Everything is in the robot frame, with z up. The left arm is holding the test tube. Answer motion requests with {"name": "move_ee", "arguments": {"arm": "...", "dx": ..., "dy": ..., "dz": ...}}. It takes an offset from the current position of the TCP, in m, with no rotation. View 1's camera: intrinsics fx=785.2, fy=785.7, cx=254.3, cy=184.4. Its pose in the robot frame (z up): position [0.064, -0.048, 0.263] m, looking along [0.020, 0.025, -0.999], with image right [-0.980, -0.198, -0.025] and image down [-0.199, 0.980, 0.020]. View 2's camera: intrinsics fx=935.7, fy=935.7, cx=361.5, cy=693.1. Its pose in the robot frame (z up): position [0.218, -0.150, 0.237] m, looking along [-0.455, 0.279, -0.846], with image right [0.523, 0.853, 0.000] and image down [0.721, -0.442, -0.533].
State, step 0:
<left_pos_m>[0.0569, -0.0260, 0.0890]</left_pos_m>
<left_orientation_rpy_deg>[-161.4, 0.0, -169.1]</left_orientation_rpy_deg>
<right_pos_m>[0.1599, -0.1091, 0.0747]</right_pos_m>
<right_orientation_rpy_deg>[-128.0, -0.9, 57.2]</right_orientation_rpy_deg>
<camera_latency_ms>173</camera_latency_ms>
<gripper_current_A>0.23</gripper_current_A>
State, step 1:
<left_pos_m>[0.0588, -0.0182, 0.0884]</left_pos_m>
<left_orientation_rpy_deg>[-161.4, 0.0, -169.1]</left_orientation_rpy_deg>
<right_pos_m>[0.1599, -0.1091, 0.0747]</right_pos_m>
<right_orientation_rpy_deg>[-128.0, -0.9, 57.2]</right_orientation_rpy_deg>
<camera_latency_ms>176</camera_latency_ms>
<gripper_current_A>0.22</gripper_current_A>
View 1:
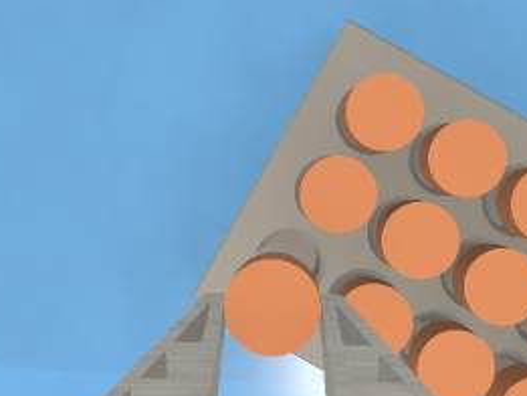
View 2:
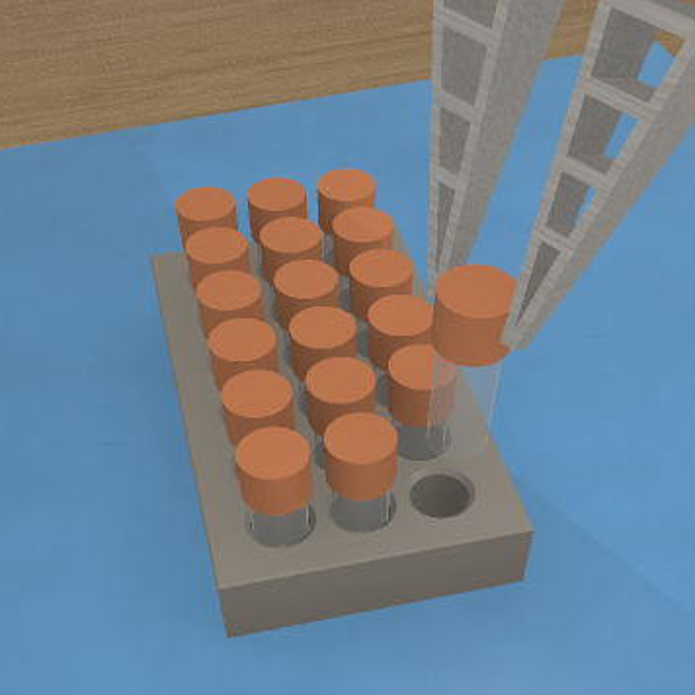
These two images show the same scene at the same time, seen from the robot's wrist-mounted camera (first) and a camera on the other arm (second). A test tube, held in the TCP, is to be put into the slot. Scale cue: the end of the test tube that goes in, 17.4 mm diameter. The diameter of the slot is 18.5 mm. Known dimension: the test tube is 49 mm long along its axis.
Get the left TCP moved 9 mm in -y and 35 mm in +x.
{"name": "move_ee", "arguments": {"arm": "left", "dx": 0.0350, "dy": -0.0090, "dz": 0.0000}}
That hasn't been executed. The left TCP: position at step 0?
[0.0569, -0.0260, 0.0890]
